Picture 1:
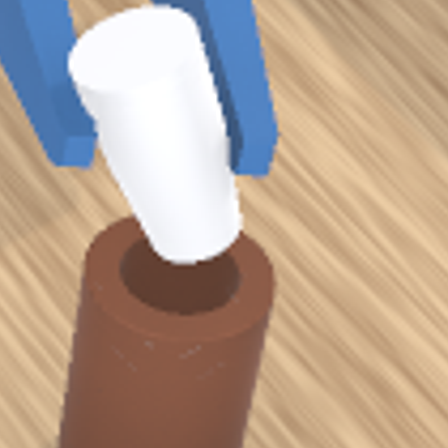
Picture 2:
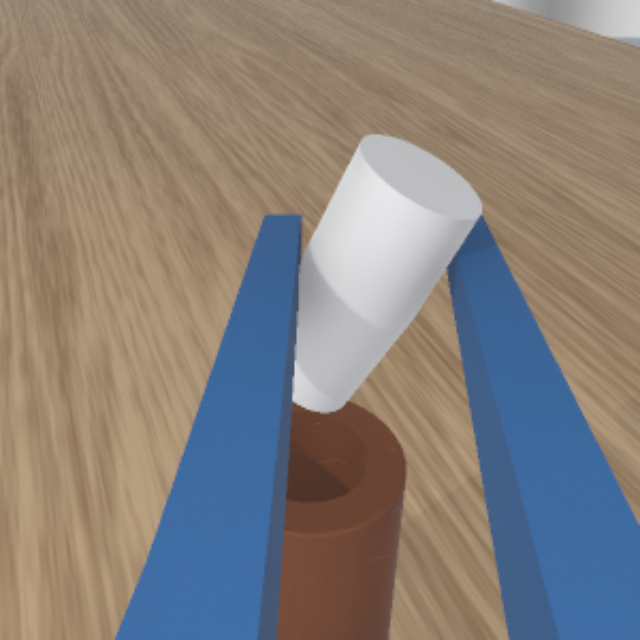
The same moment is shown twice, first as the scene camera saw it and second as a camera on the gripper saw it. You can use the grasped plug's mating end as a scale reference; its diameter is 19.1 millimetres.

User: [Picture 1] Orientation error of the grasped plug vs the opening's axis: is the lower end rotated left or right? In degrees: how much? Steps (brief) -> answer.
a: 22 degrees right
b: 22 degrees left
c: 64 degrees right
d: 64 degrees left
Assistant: Lower end at (196,231)
30 mm back along its center line: (146,88)
If it were straight, that would be at (223,87)
The difference has a component of 75.4 px left
At about 6.59 px/mm, that's 75.4 / 6.59 = 11.4 mm
Its upper end leans asin(11.4 / 30) = 22° that way, so its lower end points right
Answer: a

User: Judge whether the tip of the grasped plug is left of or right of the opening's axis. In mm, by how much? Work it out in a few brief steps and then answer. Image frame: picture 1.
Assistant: Lower end at (196,231), opening at (179,272)
Gap along the axis ≈ 11.6 mm
Pushed straight in, it lands at (187,283)
Its miss has a component of 9.4 px right
Scale that way ≈ 6.2 px/mm
Offset = 9.4 / 6.2 = 1.5 mm
Answer: 1.5 mm right

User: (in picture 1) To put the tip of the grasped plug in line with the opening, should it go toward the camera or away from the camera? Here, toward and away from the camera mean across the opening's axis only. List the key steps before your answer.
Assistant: Picture 1: lower end at (196,231), opening at (179,272)
Picture 2: lower end at (307,373), opening at (305,453)
Let g be the gap along the axis, d the offset away from picture 1's camera, and s the offset to the right in picture 1
s ≈ 1.5 mm
In picture 1 it looks 6.9 mm out along the axis: 0.73 g + 0.68 d = 6.9
In picture 2 it looks 10.8 mm out along the axis: 0.79 g - 0.59 d + 0.15 s = 10.8
Solving: g = 11.6 mm, d = -2.3 mm
Answer: away
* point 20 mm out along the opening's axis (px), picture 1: (196,181)
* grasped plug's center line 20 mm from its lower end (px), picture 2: (365,272)
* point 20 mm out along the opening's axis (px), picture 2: (316,333)
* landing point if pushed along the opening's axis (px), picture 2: (301,441)

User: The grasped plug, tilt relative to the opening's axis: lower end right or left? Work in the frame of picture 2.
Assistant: left

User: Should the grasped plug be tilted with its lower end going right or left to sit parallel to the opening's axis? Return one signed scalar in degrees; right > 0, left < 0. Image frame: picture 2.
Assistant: +22

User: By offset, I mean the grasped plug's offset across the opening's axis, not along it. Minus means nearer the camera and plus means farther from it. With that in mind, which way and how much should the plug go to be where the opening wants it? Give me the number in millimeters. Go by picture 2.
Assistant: -2.6 mm

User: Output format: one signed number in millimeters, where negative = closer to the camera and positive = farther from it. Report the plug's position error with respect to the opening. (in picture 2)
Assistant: 2.6
